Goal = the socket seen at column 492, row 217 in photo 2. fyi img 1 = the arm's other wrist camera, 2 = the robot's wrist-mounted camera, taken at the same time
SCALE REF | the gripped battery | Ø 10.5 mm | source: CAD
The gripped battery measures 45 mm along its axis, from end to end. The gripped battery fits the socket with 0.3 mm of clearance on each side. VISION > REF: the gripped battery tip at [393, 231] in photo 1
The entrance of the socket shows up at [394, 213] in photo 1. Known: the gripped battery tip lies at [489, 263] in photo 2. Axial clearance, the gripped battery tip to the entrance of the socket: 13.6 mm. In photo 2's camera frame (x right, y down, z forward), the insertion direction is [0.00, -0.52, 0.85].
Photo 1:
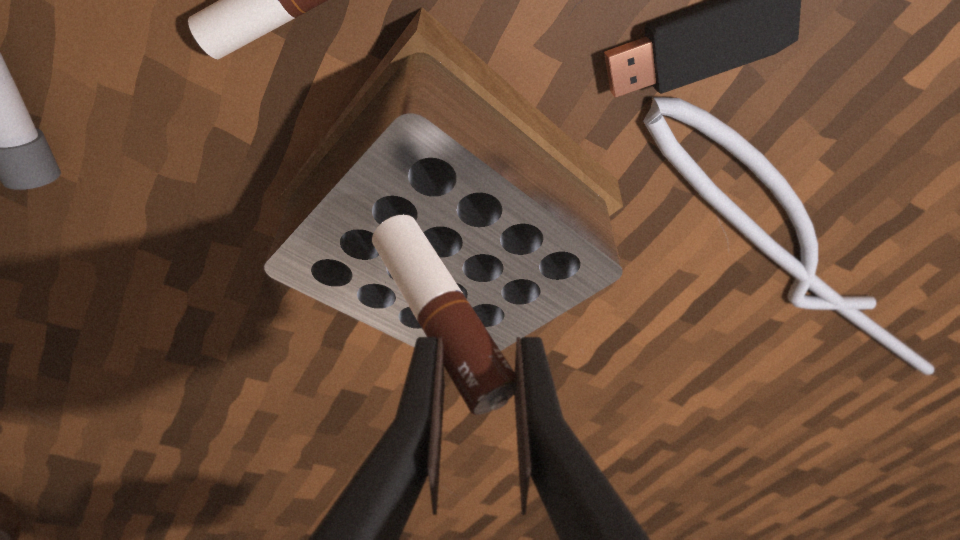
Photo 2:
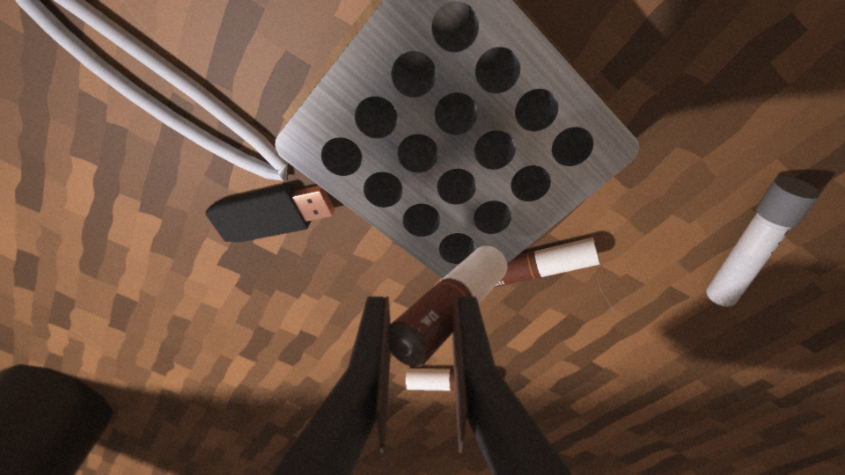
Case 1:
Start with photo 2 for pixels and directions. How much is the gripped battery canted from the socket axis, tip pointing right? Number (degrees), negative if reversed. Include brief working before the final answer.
Tip at [489, 263]
30 mm back along its center line: [438, 313]
If it were straight, that would be at [506, 339]
The difference has a component of 59.6 px left
At about 4.47 px/mm, that's 59.6 / 4.47 = 13.3 mm
Its back end leans asin(13.3 / 30) = 26° that way, so its tip points right
=> +26

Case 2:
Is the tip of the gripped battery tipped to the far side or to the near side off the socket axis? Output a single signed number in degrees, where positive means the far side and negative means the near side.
+17

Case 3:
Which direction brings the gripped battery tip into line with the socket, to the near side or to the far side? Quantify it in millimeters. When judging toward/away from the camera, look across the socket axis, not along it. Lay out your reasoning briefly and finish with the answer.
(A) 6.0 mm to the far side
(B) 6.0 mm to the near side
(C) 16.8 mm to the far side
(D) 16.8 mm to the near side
Photo 2: tip at [489, 263], socket at [492, 217]
Photo 1: tip at [393, 231], socket at [394, 213]
Let g be the gap along the axis, d the offset away from photo 2's camera, and s the offset to the right in photo 2
s ≈ -3.7 mm
In photo 2 it looks 11.9 mm out along the axis: 0.5 g + 0.86 d + 0.02 s = 11.9
In photo 1 it looks 3.9 mm out along the axis: 0.67 g - 0.65 d + 0.36 s = 3.9
Solving: g = 13.6 mm, d = 6.0 mm
=> B

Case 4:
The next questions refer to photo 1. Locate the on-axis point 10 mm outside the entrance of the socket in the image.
[390, 241]

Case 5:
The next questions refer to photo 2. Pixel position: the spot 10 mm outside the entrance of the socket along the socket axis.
[497, 235]

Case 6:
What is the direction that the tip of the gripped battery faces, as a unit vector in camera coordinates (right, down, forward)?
[0.50, -0.33, 0.80]

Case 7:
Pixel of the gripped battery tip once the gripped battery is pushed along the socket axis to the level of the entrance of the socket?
[484, 237]

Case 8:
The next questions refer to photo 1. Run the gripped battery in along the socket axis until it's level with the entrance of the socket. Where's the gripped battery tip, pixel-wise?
[399, 191]
